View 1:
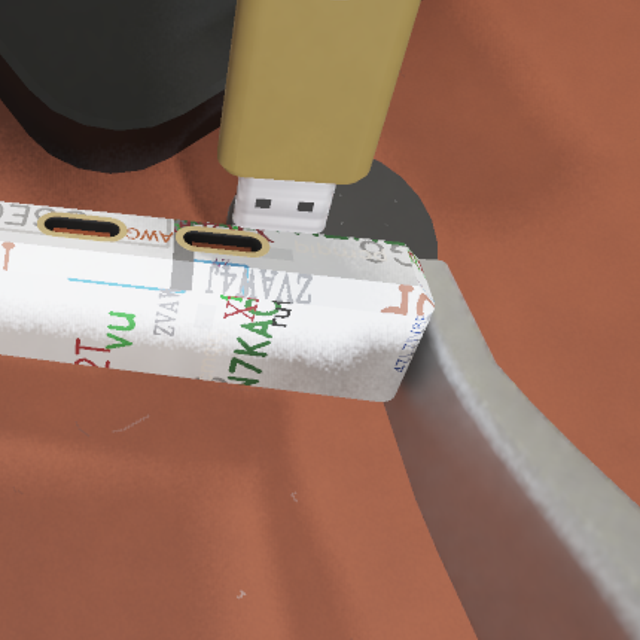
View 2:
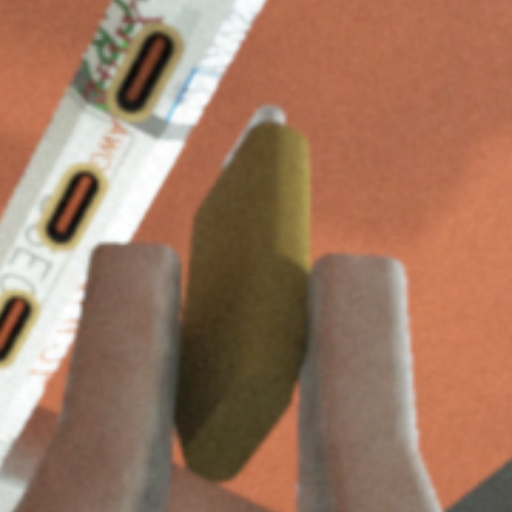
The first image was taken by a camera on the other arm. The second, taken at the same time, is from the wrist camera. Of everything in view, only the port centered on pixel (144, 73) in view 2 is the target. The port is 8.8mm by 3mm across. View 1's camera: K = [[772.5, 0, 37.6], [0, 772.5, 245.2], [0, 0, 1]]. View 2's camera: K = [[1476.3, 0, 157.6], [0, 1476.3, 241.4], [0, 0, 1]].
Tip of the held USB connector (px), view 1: (277, 224)
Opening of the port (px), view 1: (222, 241)
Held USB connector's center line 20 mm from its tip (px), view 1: (320, 25)
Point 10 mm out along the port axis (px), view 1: (237, 166)
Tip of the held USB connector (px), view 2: (252, 143)
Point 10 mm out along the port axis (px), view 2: (129, 114)
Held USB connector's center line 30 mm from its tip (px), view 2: (241, 349)
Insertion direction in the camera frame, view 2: [0.13, -0.46, 0.88]
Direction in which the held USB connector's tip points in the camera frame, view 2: [0.08, -0.52, 0.85]
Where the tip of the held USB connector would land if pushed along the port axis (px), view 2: (260, 97)
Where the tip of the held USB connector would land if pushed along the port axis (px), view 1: (256, 307)
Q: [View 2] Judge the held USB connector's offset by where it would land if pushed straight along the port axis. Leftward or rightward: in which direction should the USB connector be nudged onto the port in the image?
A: Leftward
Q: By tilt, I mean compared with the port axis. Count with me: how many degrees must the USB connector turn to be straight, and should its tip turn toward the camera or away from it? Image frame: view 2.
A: 4 degrees, away from the camera.
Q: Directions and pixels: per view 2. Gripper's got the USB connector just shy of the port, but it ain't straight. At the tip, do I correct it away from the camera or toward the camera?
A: Away
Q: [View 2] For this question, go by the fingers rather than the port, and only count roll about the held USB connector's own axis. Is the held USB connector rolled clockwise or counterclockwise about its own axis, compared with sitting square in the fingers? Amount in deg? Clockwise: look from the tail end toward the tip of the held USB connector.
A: Clockwise, 27°
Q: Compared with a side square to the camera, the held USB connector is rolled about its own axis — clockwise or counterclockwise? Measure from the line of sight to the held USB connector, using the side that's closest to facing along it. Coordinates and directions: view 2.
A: Clockwise
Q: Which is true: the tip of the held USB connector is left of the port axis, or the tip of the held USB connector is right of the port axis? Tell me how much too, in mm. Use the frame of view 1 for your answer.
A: Right, 5.0 mm
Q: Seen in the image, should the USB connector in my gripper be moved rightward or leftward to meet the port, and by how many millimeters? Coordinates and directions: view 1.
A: Leftward, 5.0 mm
